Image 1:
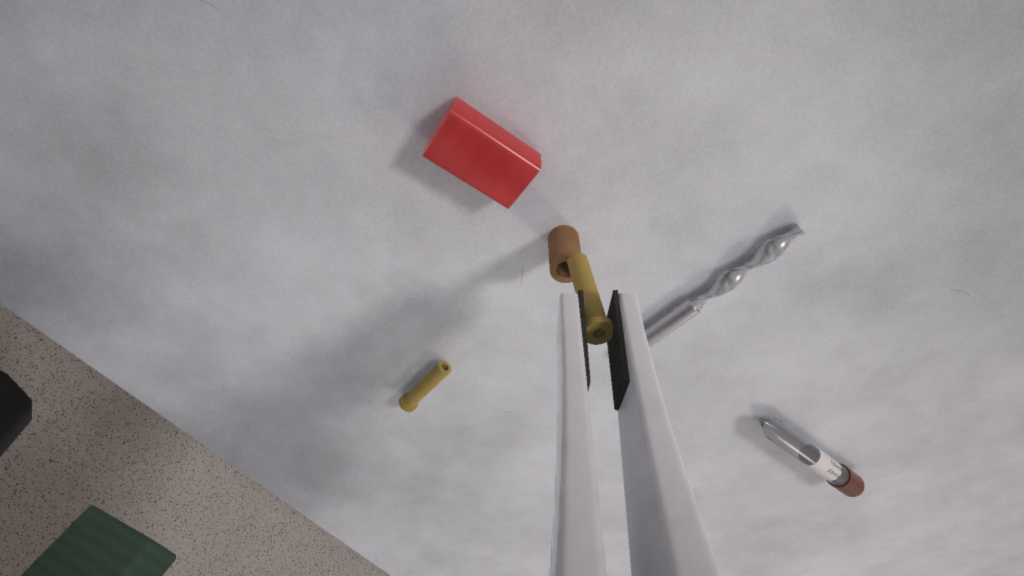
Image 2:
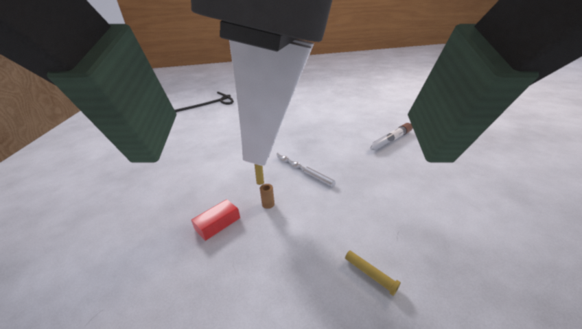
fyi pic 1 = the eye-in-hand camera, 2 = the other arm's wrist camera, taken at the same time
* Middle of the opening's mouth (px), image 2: [266, 187]
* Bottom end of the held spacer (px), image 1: [577, 260]
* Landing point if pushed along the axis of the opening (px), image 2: [260, 185]
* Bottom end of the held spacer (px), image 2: [260, 182]
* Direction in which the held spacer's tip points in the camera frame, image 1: [-0.08, -0.64, 0.76]
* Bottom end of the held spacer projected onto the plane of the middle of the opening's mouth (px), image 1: [576, 256]
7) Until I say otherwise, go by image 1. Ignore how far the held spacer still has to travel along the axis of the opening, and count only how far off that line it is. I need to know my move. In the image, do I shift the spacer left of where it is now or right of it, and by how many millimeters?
Left of it, 4 mm
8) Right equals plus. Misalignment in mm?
4 mm
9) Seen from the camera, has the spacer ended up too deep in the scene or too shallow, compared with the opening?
Too shallow
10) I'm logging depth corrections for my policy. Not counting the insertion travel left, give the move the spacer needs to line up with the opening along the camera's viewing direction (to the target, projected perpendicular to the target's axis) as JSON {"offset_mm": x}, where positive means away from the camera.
{"offset_mm": 5}
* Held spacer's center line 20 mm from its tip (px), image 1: [590, 305]
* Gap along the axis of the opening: 2 mm
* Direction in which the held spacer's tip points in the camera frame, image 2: [0.03, 0.90, 0.44]
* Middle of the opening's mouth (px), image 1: [566, 270]
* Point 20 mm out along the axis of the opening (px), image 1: [571, 314]
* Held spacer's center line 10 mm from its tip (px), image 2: [259, 171]
